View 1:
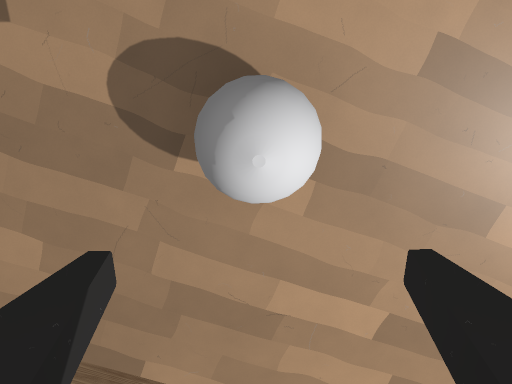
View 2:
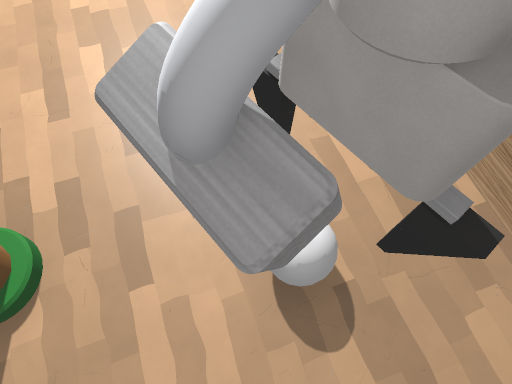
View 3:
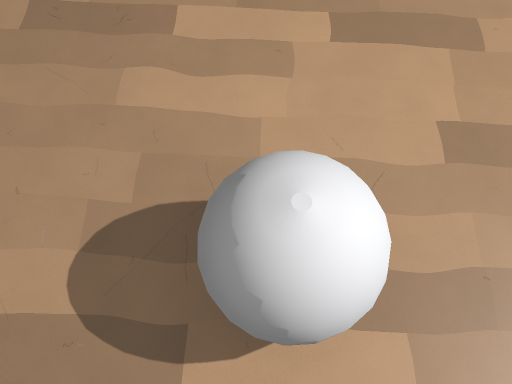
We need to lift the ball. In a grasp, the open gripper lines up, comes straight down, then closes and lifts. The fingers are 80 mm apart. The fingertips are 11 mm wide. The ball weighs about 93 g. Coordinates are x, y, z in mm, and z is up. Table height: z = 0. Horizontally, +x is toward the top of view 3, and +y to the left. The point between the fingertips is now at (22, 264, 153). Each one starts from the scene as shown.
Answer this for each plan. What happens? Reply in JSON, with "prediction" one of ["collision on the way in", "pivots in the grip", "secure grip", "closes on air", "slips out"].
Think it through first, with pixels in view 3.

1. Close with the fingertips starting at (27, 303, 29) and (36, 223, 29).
Open fingertips: (181, 237) and (395, 215)
Their height above the table: 29 mm
Way in: clear.
The fingers overlap it by 37 mm from their tips.
Width at the pads: 66 mm
Once gripped, the pads press on it about 10° from head-on.
Weight: about 93 g
Center of mass: (292, 245), 9 mm horizontally from the middle of where it's gripped
The pads can hold that.
Answer: {"prediction": "secure grip"}

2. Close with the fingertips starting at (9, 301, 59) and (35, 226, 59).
Open fingertips: (168, 254) and (414, 179)
Their height above the table: 59 mm
Way in: clear.
The fingers overlap it by 8 mm from their tips.
They meet a corner or a slope.
That's too steep for friction to hold.
Answer: {"prediction": "slips out"}

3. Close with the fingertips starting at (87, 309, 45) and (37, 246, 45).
Open fingertips: (173, 80) and (341, 193)
Their height above the table: 45 mm
Way in: a finger hits the ball at (342, 179).
Answer: {"prediction": "collision on the way in"}

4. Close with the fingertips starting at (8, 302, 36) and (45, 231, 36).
Open fingertips: (176, 282) and (376, 186)
Their height above the table: 36 mm
Way in: clear.
The fingers overlap it by 31 mm from their tips.
Width at the pads: 66 mm
Once gripped, the pads press on it about 10° from head-on.
Weight: about 93 g
Center of mass: (292, 245), 5 mm horizontally from the middle of where it's gripped
The pads can hold that.
Answer: {"prediction": "secure grip"}

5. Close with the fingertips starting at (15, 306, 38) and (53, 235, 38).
Open fingertips: (167, 259) and (365, 166)
Their height above the table: 38 mm
Way in: clear.
The fingers overlap it by 28 mm from their tips.
Width at the pads: 62 mm
Once gripped, the pads press on it about 15° from head-on.
Weight: about 93 g
Center of mass: (292, 245), 14 mm horizontally from the middle of where it's gripped
The pads can hold that.
Answer: {"prediction": "secure grip"}
